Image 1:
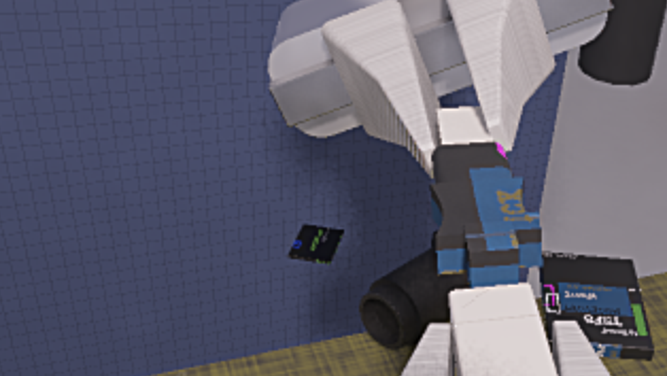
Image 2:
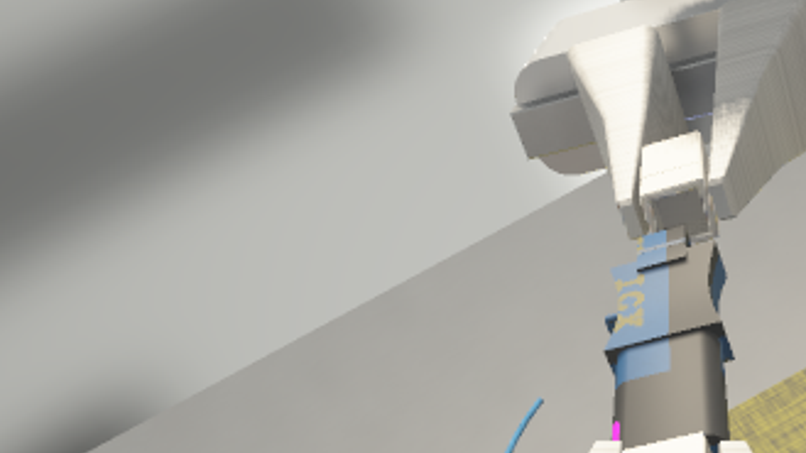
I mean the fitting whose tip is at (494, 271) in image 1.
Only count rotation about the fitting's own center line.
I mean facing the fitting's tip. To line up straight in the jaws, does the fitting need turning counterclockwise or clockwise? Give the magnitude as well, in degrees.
17° counterclockwise
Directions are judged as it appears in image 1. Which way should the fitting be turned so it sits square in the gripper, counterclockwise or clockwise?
counterclockwise
